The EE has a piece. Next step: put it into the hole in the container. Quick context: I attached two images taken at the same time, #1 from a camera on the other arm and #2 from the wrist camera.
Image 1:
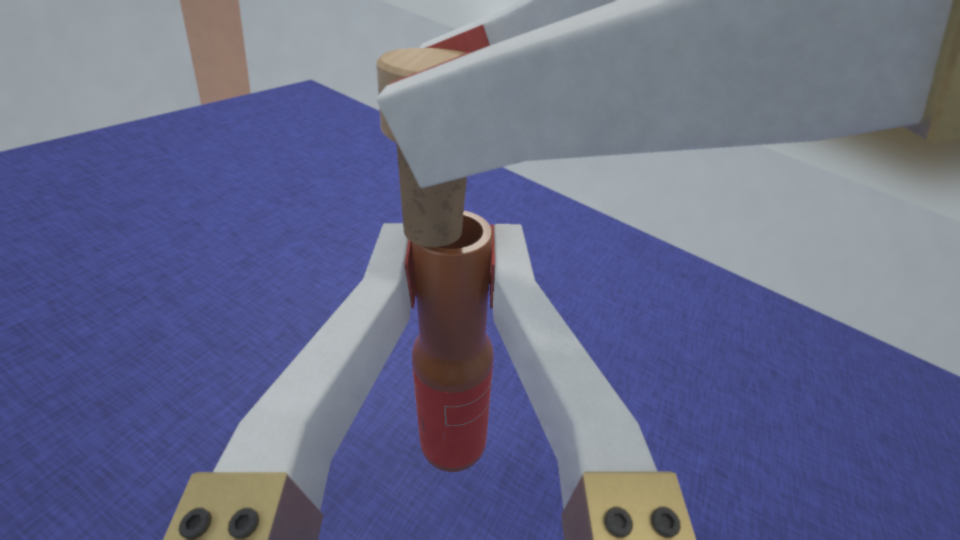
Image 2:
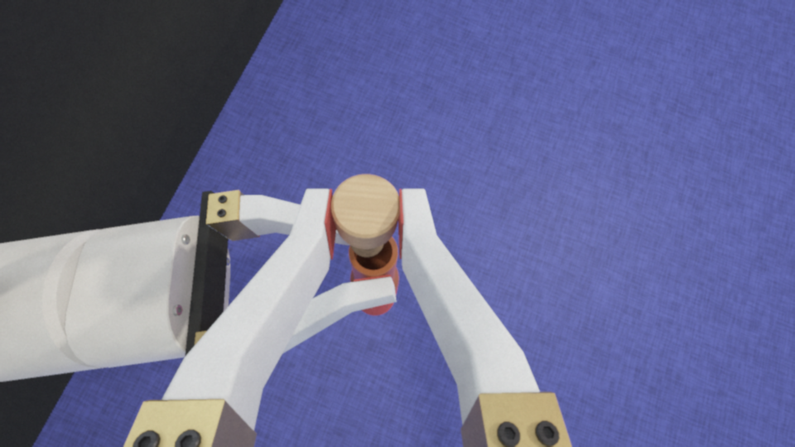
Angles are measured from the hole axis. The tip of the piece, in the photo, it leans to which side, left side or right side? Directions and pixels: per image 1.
left
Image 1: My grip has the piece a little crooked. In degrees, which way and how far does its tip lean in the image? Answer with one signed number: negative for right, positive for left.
2°
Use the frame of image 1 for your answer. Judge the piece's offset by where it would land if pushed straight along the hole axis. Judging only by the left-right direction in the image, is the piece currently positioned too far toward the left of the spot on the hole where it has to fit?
Yes
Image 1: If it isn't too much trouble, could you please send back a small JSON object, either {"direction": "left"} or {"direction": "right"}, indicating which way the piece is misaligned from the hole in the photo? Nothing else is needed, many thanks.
{"direction": "left"}
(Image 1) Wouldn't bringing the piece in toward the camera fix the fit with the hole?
No
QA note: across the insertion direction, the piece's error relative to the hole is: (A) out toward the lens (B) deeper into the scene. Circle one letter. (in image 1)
A
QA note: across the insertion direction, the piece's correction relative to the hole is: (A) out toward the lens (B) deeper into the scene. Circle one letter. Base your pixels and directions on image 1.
B
